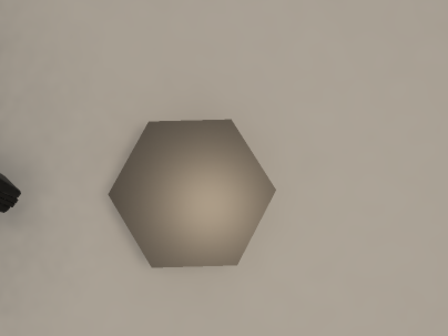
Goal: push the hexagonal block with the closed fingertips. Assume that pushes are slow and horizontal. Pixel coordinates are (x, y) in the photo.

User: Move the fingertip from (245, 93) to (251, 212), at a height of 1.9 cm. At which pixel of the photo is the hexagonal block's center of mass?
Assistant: (191, 193)

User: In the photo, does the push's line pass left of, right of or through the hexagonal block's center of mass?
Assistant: Right of it

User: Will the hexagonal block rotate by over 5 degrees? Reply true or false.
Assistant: true
